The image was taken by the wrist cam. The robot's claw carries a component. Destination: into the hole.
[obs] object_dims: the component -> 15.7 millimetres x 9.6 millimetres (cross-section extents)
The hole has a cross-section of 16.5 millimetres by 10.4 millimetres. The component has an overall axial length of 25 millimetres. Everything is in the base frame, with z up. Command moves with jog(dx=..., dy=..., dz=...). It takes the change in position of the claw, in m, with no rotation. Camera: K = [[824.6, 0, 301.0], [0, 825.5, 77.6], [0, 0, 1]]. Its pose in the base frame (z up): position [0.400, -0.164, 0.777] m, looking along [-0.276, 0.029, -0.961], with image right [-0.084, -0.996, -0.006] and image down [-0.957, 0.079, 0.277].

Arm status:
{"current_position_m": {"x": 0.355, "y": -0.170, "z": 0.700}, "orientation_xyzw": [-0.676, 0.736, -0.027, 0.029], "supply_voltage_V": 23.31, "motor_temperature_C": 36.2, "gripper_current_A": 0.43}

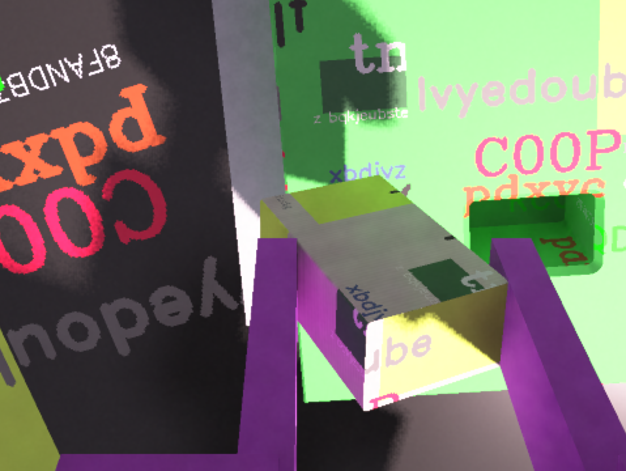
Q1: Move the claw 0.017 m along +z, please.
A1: jog(dx=0.000, dy=0.000, dz=0.017)
